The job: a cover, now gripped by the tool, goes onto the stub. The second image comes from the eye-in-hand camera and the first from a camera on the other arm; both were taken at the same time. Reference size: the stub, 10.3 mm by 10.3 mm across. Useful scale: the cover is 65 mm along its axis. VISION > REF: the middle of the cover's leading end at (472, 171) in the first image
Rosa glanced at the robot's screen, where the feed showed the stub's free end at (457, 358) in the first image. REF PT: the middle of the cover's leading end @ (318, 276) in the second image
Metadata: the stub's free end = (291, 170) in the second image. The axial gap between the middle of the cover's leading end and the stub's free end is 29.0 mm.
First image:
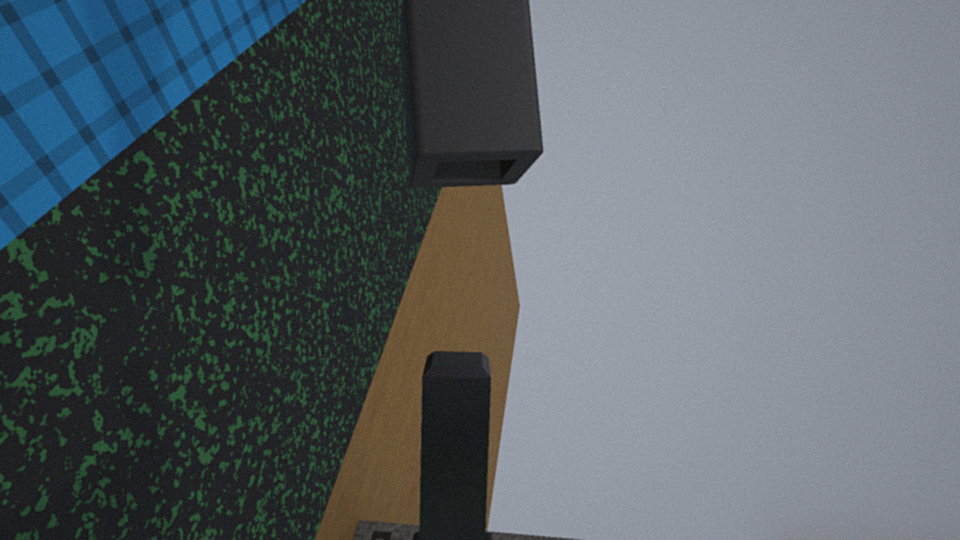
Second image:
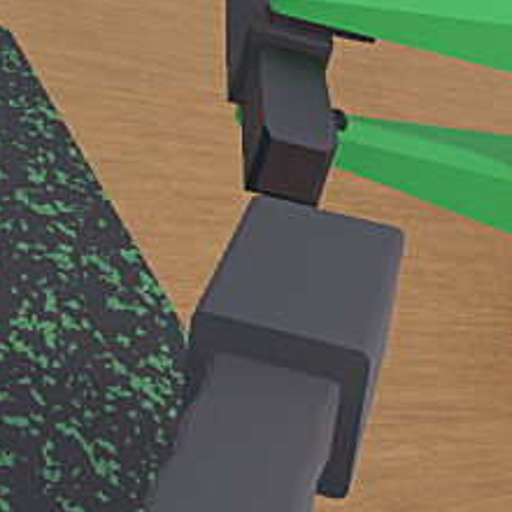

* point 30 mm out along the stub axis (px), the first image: (462, 165)
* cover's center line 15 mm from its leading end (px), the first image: (464, 74)
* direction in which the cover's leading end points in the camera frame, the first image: [0.08, 0.99, -0.10]
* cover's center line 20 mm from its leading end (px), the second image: (277, 384)
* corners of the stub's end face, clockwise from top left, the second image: (271, 138), (327, 152), (311, 202), (256, 188)
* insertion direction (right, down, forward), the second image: [-0.01, -0.29, 0.96]
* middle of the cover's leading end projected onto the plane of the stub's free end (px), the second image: (302, 163)
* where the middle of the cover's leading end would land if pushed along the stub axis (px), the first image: (466, 361)
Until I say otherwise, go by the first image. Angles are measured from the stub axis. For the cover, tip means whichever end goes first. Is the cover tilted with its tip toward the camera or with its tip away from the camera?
It's tilted 14° with its tip toward the camera.
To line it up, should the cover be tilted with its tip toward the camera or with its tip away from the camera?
Tilt it 14° with its tip away from the camera.
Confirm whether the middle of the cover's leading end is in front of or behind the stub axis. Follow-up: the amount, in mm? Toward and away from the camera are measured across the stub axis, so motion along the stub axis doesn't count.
in front, 1 mm
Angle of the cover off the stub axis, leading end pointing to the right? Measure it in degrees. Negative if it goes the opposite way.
6
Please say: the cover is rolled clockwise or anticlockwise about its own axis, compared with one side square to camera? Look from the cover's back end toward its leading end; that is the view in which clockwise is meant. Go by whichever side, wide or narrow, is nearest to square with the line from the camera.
anticlockwise
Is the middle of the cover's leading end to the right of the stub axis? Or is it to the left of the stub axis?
right
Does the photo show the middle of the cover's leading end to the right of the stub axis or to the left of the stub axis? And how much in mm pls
right, 1 mm
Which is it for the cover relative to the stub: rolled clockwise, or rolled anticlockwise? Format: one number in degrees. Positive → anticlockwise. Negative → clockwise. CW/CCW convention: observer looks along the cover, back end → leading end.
9
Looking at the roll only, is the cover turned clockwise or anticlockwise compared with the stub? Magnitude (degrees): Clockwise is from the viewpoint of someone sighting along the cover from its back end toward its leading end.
anticlockwise, 9°
